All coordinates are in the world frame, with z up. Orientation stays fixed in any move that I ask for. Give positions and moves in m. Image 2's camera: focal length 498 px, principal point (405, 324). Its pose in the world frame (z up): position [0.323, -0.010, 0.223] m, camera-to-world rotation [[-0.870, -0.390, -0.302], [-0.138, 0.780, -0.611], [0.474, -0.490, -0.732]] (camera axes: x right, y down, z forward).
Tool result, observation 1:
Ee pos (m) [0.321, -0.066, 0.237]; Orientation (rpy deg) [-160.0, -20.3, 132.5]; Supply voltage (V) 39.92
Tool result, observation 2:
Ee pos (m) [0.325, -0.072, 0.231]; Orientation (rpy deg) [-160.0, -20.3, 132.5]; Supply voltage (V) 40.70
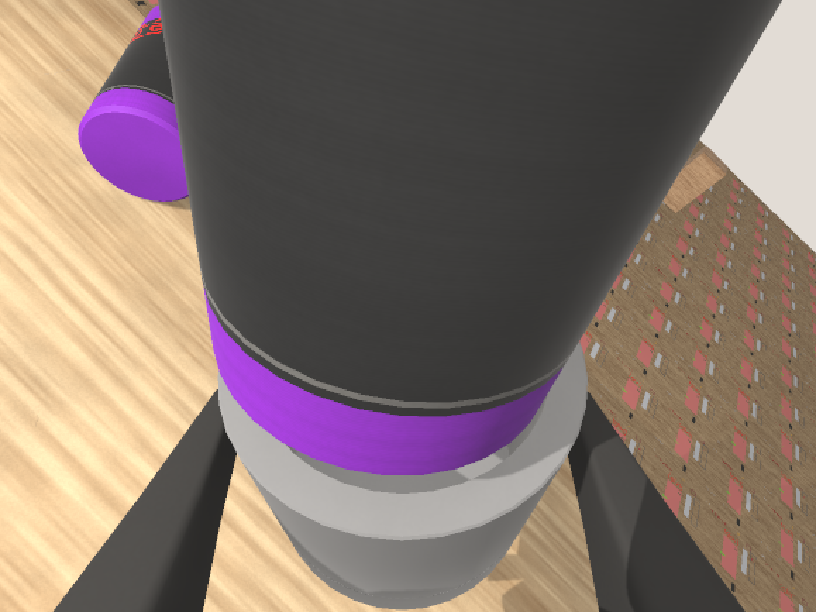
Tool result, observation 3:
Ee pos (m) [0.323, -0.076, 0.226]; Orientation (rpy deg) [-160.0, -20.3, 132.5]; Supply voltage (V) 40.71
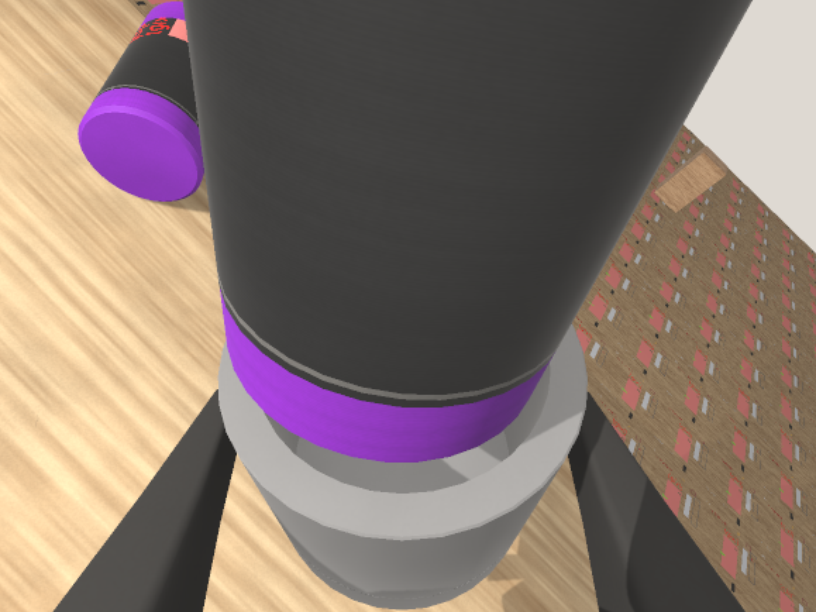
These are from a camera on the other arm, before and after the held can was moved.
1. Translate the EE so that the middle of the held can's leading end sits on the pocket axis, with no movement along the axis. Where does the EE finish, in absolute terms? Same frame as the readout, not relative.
[0.320, -0.077, 0.227]
